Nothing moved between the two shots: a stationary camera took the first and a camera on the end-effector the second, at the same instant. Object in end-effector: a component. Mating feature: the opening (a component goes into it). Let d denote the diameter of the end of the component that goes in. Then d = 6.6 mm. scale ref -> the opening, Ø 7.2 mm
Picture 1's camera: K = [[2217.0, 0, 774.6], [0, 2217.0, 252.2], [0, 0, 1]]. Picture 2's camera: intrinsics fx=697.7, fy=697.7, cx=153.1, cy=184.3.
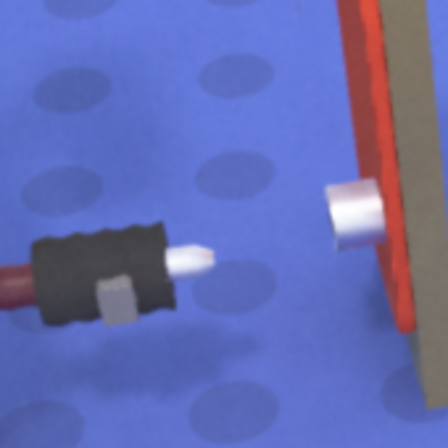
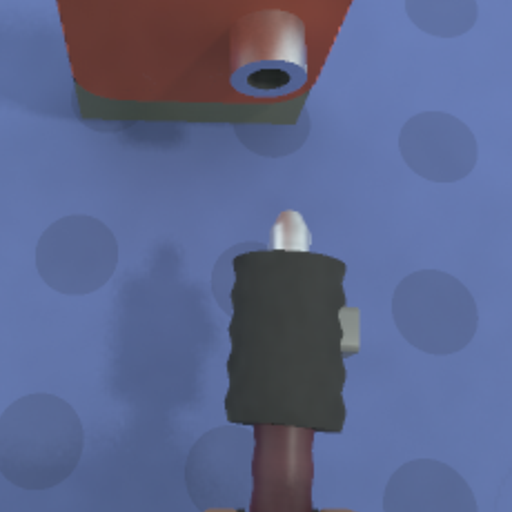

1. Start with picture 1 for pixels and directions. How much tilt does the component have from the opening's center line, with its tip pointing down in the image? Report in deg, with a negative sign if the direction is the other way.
+2

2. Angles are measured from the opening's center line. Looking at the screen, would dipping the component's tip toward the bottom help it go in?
No

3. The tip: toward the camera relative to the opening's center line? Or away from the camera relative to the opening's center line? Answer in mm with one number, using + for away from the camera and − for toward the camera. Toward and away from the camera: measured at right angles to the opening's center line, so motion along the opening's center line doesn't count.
-1.1

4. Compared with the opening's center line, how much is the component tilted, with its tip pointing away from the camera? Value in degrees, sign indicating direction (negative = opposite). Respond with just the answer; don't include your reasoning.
-3

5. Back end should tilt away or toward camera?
toward
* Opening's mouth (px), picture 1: (331, 219)
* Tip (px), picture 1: (214, 259)
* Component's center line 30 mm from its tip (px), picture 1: (57, 281)
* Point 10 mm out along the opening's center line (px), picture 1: (281, 228)
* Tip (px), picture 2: (290, 214)
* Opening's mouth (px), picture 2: (268, 79)
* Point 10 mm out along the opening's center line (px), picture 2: (270, 131)
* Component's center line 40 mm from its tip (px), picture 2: (282, 474)
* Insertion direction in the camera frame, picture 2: [0.03, -0.94, 0.35]
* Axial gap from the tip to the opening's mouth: 23.9 mm
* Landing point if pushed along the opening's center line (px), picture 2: (284, 85)
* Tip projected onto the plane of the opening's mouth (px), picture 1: (335, 237)
